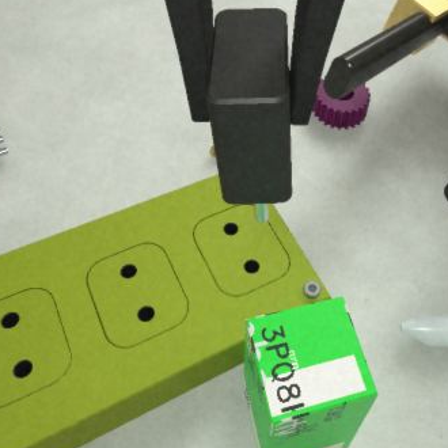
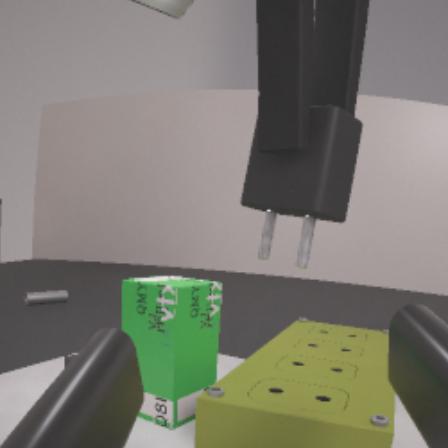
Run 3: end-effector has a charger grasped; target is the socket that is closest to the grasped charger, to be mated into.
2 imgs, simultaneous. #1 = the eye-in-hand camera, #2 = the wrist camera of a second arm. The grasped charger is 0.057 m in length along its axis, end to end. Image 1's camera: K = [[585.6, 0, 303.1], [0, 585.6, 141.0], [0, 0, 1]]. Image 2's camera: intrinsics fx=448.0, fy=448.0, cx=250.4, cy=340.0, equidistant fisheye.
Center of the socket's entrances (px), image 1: x=241, y=247
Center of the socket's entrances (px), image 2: x=299, y=394
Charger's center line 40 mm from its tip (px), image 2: x=301, y=158
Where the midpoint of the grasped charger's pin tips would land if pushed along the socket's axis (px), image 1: x=257, y=269
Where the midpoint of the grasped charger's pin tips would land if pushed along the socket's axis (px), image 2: x=269, y=390

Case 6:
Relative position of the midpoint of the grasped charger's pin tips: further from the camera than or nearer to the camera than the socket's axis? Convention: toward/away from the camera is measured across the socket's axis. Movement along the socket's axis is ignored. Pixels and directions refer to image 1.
Nearer
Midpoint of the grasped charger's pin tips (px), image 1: x=261, y=194

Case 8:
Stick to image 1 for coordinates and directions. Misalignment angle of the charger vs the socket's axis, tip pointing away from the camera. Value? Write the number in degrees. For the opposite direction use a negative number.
-4

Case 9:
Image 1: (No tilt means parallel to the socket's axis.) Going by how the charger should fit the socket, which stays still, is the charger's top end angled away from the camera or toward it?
The top end is angled 4 degrees away from the camera.
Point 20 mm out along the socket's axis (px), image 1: x=241, y=219
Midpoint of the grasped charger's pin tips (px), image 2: x=281, y=263
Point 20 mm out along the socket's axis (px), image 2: x=305, y=345

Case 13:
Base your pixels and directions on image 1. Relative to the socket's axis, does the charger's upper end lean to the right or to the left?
Left

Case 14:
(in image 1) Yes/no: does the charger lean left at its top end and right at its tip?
yes

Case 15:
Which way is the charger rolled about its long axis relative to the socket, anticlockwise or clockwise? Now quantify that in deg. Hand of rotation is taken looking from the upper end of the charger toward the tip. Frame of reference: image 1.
Clockwise, 28 degrees
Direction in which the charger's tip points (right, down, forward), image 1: [0.00, 0.70, 0.71]
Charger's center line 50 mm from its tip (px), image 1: x=251, y=72
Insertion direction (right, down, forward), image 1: [-0.09, 0.65, 0.75]
